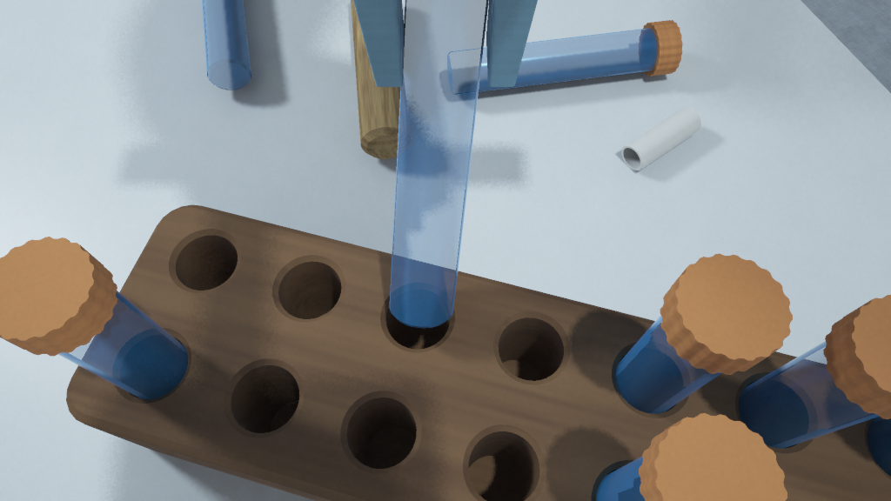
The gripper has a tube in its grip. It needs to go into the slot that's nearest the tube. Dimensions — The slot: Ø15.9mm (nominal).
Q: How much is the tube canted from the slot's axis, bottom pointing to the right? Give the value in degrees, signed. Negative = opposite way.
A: -9
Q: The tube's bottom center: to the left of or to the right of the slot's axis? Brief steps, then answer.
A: Bottom at (421,310), slot at (417,316)
Gap along the axis ≈ 4.0 mm
Pushed straight in, it lands at (421,316)
Its miss has a component of 3.9 px to the right
Scale that way ≈ 4.08 px/mm
Offset = 3.9 / 4.08 = 1.0 mm
=> Right
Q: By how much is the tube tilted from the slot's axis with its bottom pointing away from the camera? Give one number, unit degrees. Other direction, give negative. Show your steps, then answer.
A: If it were straight, the tube would be seen about 21° from end-on
It's seen about 55° from end-on
Its back end leans 55 - 21 = 34° further from the camera, so its bottom points nearer to the camera
=> -34
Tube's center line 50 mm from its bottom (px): (438,106)
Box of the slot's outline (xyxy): [385, 287, 449, 347]
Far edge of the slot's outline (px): (414,287)
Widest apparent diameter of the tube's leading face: 57 px
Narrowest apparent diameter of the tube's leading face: 33 px
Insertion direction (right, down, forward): [0.00, 0.45, 0.89]
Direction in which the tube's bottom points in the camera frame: [-0.09, 0.87, 0.49]
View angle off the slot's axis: 21 degrees
